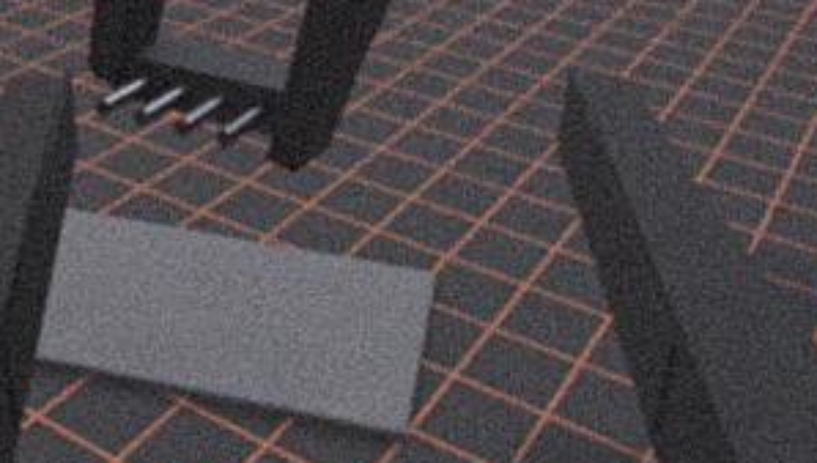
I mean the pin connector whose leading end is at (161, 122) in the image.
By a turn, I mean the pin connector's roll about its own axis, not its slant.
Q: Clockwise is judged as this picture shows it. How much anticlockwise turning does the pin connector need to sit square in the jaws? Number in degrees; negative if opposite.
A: -10.3
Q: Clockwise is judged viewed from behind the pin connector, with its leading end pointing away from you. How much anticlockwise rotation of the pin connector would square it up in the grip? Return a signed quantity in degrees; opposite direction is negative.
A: 10.3
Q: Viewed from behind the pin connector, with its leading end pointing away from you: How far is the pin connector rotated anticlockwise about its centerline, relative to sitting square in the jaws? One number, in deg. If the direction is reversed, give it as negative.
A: -10.3
